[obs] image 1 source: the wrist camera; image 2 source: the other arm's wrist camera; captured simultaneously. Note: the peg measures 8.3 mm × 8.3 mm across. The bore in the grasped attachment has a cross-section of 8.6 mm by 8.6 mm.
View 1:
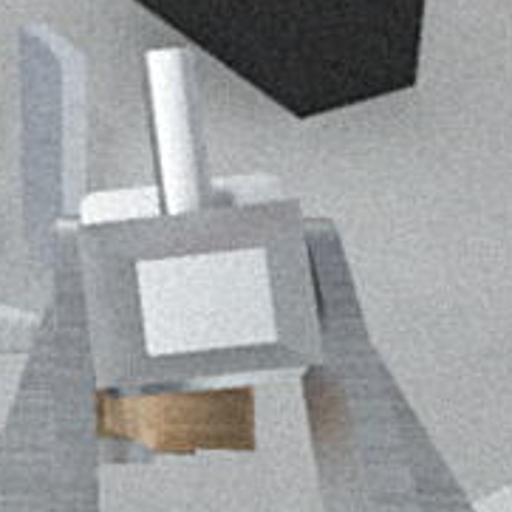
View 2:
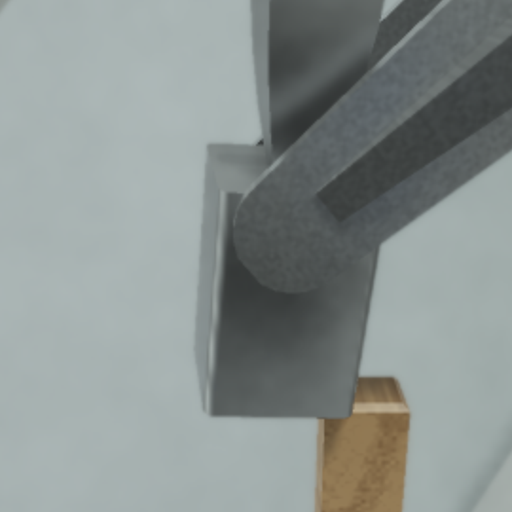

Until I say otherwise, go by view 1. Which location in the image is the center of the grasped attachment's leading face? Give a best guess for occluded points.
(188, 280)
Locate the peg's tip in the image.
(205, 398)
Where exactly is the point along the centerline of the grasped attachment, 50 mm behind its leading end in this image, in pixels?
(201, 295)
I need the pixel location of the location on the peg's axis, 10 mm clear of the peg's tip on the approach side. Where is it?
(222, 399)
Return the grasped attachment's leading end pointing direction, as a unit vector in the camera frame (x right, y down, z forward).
[0.10, 0.19, 0.98]
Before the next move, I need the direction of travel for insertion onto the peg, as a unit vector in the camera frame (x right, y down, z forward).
[-0.01, 0.27, 0.96]
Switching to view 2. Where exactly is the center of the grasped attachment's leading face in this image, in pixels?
(269, 382)
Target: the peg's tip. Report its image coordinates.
(363, 389)
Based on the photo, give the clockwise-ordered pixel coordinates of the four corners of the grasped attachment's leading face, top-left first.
(192, 347), (326, 350), (354, 420), (203, 418)
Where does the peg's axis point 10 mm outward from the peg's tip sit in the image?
(369, 293)
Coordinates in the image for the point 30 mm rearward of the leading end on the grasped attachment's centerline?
(304, 63)
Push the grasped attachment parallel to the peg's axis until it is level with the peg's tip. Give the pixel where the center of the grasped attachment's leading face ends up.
(269, 394)
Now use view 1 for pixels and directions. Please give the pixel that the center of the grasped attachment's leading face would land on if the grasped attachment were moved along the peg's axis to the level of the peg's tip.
(186, 281)
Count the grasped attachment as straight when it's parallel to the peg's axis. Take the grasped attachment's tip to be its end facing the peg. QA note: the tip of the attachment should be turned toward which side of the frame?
Left
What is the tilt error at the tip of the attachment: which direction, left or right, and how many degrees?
Right, 6°
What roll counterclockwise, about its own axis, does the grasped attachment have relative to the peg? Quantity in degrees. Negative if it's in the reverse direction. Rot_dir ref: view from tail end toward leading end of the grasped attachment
7
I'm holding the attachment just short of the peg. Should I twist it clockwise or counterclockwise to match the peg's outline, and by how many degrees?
Clockwise, 7 degrees.
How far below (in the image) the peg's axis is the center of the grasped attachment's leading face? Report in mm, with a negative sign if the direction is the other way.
-9.6
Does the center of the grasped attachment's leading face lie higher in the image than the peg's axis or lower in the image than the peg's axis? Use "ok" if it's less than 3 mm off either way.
Higher
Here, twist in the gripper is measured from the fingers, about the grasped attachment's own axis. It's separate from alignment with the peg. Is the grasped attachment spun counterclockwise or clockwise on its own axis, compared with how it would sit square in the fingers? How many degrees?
Counterclockwise, 7°
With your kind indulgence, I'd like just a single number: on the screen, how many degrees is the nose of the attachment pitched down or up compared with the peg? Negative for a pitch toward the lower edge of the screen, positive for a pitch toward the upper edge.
+5°
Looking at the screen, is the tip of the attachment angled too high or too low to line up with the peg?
Too high
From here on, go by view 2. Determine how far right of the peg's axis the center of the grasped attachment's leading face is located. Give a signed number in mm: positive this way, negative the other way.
-9.4
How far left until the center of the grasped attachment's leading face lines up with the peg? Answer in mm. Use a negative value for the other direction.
-9.4
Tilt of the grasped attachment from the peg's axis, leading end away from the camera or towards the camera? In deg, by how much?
Away, 6°
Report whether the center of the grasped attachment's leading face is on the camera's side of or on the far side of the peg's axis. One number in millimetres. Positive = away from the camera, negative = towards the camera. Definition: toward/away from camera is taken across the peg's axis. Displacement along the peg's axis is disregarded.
-2.2
